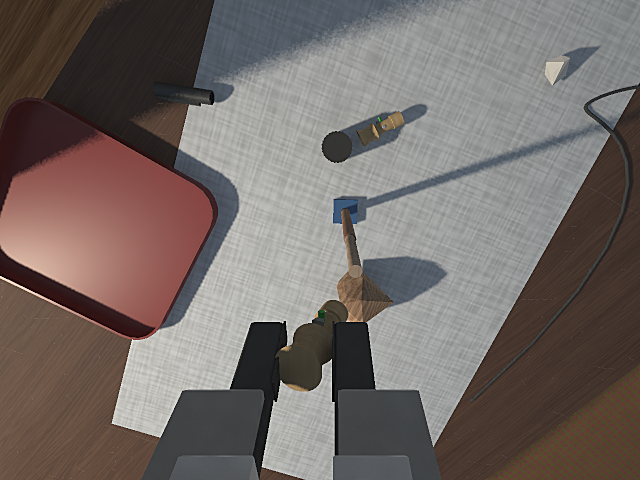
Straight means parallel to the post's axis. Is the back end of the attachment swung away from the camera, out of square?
No

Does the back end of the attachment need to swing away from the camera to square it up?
Yes

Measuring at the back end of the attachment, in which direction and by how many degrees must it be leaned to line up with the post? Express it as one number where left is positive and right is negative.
-17°

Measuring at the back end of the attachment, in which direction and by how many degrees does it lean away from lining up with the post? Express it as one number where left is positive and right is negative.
+17°

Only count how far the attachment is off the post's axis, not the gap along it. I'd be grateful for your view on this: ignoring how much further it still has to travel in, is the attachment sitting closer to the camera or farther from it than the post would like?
farther

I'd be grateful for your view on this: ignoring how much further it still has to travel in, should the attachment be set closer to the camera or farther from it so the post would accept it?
closer

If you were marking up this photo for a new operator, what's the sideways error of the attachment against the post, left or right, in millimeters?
Left, 10.6 mm

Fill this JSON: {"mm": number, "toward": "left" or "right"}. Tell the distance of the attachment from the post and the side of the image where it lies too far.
{"mm": 10.6, "toward": "left"}

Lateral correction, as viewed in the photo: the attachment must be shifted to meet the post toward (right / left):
Right
